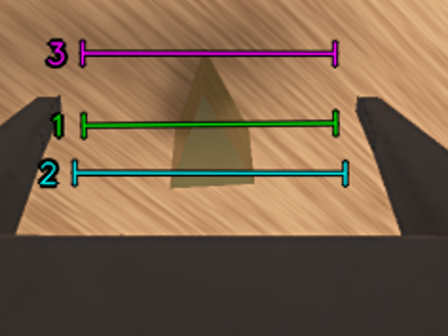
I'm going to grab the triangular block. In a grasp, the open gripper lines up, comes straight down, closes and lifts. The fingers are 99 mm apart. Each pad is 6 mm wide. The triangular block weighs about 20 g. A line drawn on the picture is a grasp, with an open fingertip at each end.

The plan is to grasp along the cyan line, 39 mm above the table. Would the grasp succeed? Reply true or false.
false
